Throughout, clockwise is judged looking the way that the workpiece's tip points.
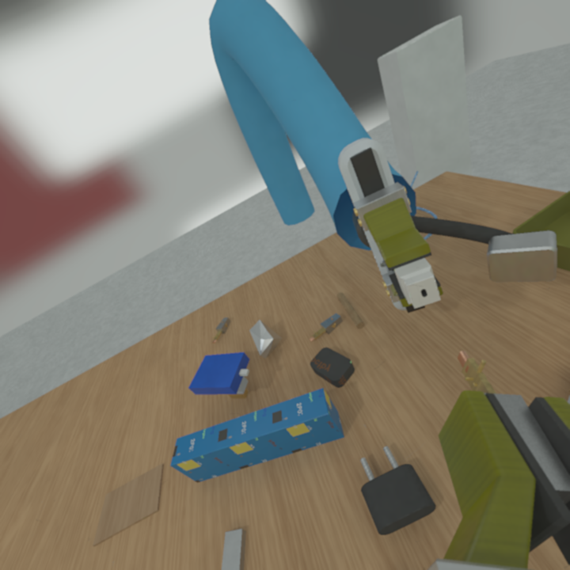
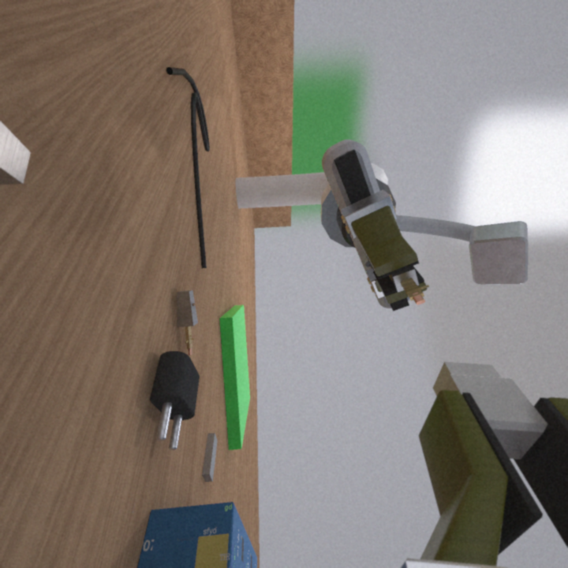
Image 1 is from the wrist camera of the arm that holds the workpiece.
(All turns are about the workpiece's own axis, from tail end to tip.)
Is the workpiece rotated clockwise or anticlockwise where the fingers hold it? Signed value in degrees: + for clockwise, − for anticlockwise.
-2
